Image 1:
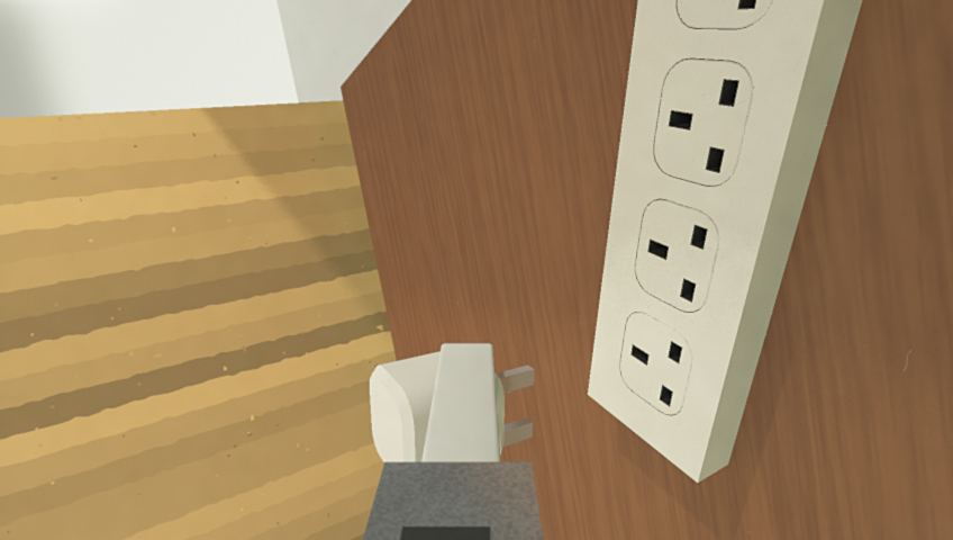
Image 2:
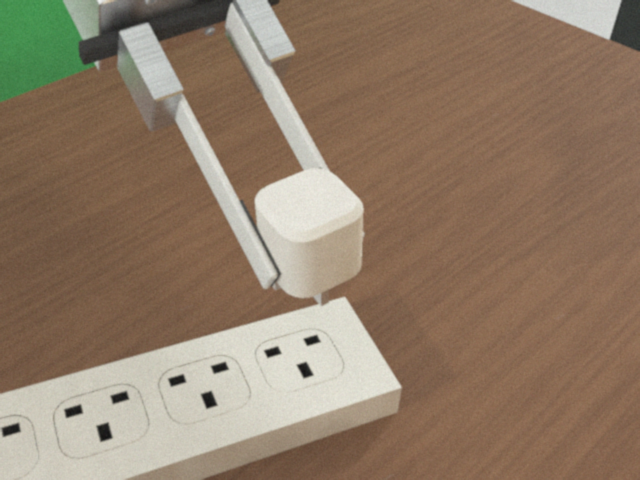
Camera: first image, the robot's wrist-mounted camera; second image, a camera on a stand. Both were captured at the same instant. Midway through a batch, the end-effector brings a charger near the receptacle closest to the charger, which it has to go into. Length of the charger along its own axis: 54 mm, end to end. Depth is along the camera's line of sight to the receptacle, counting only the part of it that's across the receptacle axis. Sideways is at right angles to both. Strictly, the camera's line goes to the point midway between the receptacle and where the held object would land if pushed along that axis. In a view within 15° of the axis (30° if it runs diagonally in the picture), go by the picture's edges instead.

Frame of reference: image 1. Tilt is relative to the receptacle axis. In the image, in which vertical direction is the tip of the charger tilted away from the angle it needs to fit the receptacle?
Down

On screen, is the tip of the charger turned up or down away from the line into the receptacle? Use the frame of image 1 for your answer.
down

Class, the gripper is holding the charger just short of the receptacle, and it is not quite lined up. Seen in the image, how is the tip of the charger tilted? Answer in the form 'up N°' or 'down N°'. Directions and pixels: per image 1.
down 4°

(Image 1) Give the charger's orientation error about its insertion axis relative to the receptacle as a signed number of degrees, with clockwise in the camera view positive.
-9°

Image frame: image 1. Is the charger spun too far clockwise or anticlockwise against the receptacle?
anticlockwise

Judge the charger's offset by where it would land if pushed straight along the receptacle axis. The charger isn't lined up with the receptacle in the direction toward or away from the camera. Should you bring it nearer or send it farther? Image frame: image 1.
Nearer

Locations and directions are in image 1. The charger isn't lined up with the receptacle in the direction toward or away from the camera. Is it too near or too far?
Too far

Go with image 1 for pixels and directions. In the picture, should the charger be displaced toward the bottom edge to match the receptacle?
Yes

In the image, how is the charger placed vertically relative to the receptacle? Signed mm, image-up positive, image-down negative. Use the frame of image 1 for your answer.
+10 mm
